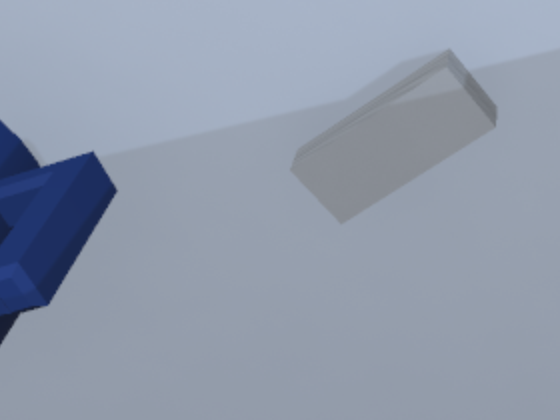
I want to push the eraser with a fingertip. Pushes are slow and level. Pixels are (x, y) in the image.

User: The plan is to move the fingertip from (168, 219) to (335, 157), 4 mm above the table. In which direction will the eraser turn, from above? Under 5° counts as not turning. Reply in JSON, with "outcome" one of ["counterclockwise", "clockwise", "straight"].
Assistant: {"outcome": "straight"}
